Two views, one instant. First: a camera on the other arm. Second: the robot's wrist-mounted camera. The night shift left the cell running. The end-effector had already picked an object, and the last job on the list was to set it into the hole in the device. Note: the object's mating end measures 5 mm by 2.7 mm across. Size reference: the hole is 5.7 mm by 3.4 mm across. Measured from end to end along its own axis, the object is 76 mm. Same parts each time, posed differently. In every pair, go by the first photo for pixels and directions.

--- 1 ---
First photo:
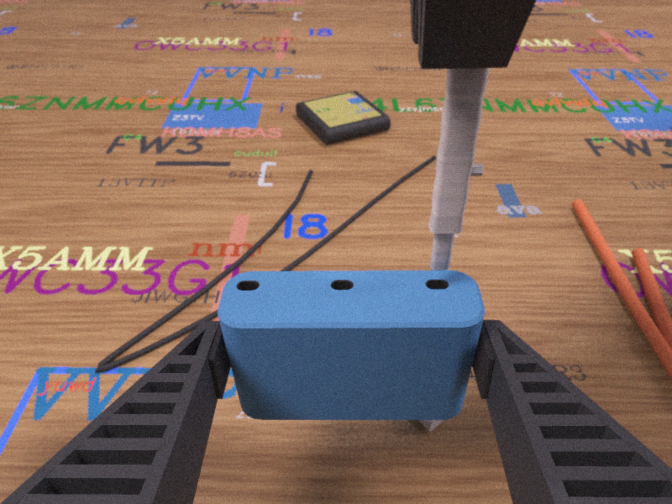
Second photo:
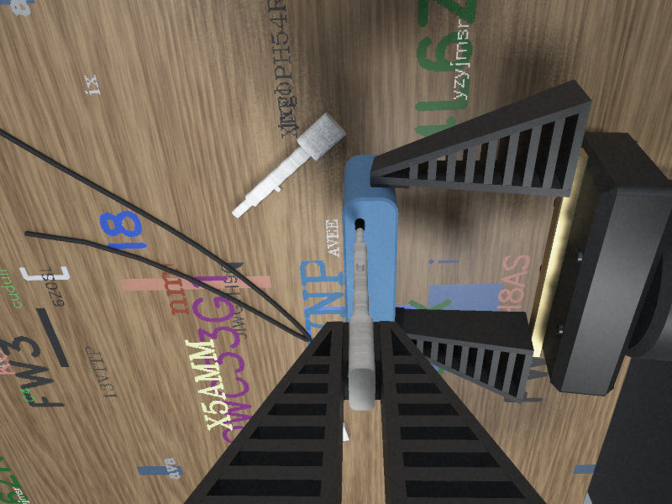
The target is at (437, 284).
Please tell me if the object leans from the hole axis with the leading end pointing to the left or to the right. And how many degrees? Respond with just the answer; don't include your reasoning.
0°
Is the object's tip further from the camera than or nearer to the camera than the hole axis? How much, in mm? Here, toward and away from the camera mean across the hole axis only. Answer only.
0.0 mm
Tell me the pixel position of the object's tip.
(439, 266)

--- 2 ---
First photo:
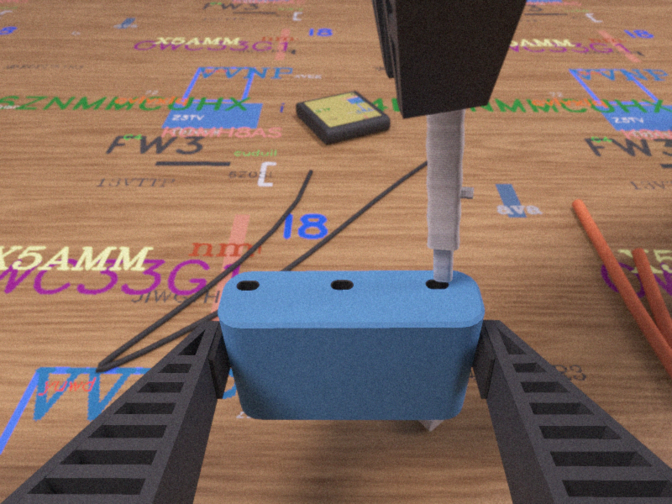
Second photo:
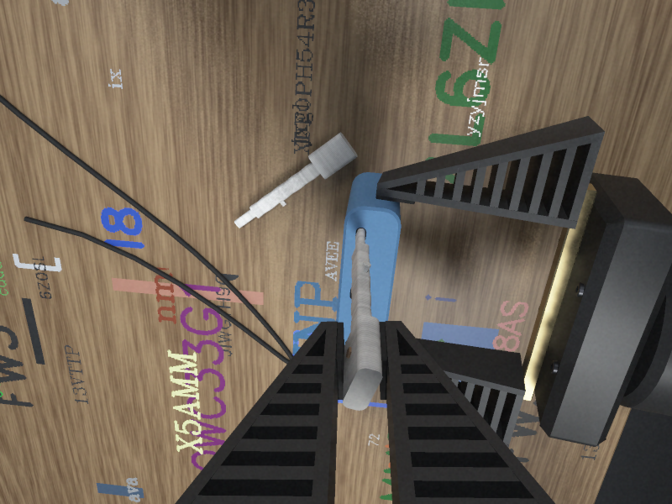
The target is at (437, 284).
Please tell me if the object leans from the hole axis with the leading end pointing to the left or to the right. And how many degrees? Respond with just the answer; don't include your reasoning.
right, 5°
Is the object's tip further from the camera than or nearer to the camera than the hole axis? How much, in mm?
further, 0.6 mm
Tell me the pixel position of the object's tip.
(442, 278)

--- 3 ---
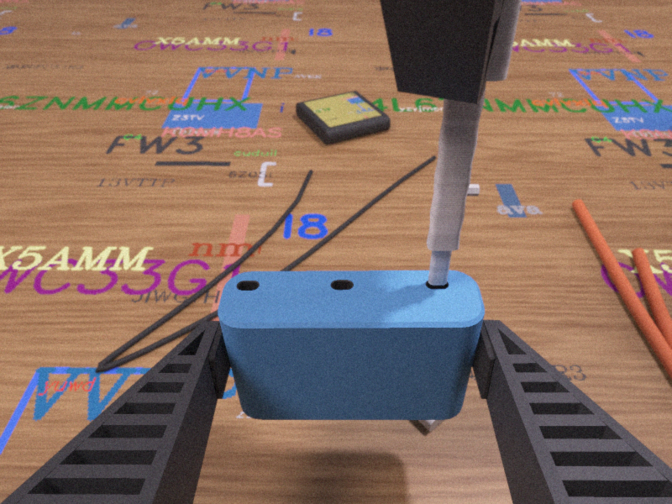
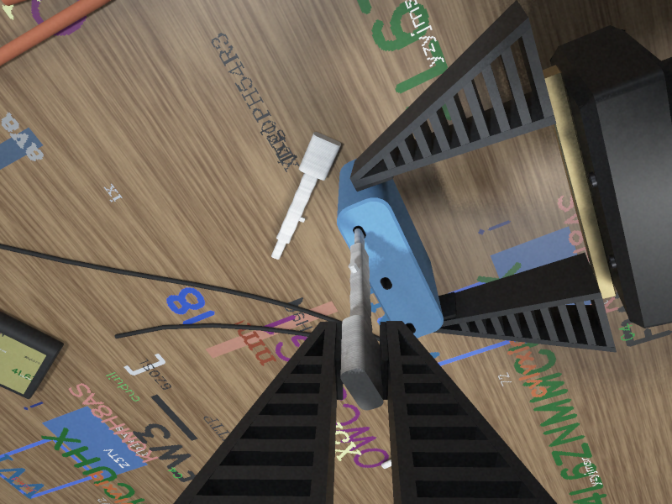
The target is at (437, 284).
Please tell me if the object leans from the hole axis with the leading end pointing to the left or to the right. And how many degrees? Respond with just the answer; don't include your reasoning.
0°
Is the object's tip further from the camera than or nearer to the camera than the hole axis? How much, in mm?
further, 0.1 mm
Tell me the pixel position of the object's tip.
(437, 281)

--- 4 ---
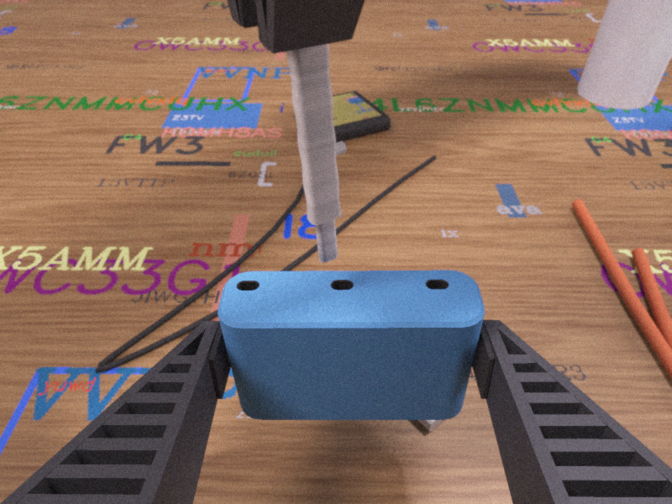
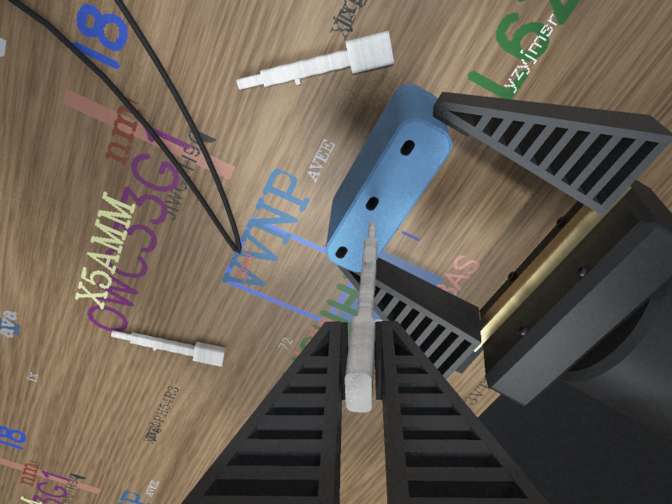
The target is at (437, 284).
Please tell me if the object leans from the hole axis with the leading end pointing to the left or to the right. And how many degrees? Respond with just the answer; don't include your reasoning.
right, 3°
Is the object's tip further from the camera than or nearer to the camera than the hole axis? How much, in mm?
nearer, 4.5 mm
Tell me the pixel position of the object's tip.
(328, 257)
